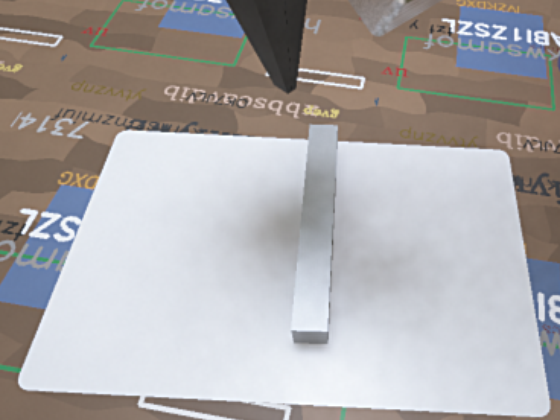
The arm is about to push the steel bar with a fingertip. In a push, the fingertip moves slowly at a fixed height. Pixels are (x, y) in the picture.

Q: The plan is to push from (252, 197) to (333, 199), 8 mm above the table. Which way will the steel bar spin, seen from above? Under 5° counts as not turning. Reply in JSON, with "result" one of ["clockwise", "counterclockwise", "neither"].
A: {"result": "clockwise"}
